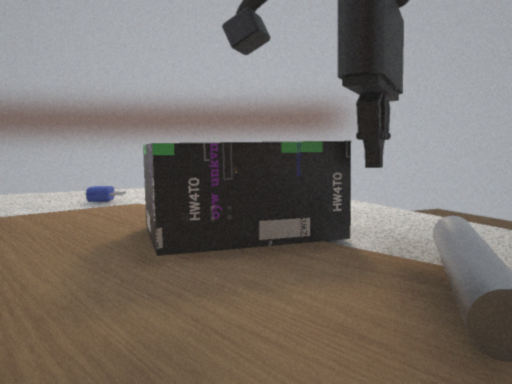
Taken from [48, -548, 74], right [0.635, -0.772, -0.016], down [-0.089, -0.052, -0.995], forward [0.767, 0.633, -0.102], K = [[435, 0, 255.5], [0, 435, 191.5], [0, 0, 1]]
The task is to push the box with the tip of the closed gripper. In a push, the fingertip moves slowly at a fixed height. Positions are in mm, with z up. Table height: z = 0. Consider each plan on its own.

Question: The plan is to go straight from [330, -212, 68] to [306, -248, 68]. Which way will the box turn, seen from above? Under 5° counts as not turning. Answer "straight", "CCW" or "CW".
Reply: CCW

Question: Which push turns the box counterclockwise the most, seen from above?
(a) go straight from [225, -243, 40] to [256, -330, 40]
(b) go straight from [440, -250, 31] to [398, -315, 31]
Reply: (a)

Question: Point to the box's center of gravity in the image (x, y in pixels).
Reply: [239, 188]
